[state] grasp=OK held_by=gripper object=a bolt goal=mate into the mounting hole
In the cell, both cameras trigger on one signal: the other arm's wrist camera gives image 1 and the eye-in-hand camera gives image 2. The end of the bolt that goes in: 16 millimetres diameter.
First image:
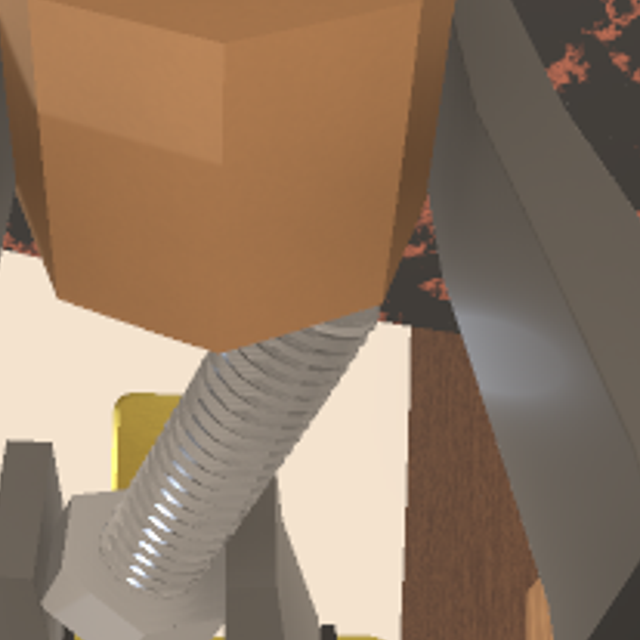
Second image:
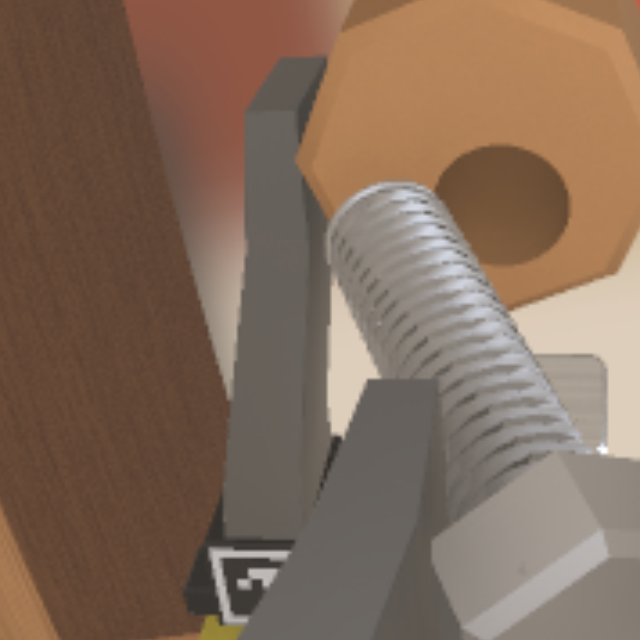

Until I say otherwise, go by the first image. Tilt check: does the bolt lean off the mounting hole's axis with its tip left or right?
Right
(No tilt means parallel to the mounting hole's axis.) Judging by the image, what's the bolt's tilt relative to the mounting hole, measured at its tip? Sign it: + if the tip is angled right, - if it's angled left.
22.3°
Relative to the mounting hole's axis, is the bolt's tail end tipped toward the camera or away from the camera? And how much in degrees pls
9.8° toward
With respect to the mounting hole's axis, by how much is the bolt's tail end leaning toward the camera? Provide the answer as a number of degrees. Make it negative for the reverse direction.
9.8
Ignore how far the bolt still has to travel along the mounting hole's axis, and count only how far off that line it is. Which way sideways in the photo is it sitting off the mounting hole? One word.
right
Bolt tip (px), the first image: [322, 286]
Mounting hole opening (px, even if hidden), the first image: [201, 247]
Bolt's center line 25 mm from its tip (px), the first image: [234, 426]
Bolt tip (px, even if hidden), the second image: [384, 231]
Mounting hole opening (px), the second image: [501, 207]
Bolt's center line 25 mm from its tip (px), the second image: [451, 358]
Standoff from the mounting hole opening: 6 mm
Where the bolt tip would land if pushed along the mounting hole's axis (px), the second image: [390, 208]
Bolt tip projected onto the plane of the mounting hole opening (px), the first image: [325, 248]
